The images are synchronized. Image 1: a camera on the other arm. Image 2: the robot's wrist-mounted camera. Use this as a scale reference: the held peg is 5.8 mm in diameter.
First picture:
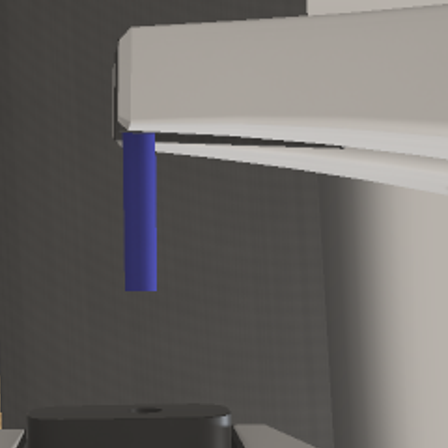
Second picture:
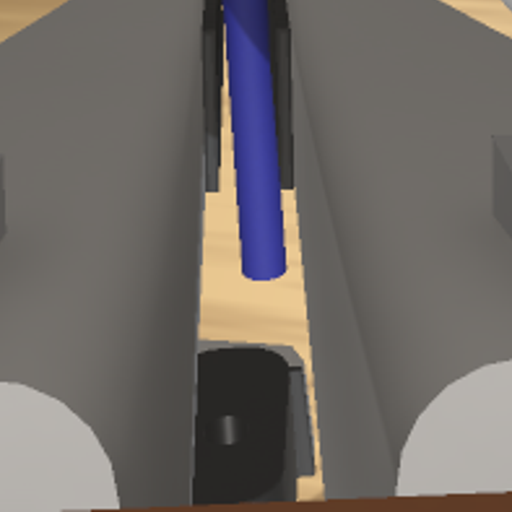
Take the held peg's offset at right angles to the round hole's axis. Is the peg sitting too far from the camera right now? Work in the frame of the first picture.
Yes
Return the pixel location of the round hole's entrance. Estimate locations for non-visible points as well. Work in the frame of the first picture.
[144, 410]
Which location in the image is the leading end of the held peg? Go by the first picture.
[141, 291]
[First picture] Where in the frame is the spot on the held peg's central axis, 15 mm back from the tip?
[139, 207]
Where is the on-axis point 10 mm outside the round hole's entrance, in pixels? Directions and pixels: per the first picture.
[144, 353]
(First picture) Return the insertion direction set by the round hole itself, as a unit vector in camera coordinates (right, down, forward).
[0.01, 1.00, 0.06]
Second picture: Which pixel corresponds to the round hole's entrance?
[226, 430]
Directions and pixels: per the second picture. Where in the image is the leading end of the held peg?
[264, 270]
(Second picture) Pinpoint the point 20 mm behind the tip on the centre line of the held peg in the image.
[253, 118]
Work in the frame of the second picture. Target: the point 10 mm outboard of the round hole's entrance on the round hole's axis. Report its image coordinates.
[220, 354]
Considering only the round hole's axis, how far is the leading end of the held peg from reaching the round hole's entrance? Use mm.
20.8 mm
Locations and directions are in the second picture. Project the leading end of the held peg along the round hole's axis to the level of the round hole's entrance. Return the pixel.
[275, 426]
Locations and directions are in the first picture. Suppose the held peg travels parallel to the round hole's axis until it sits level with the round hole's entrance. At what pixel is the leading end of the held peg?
[142, 405]
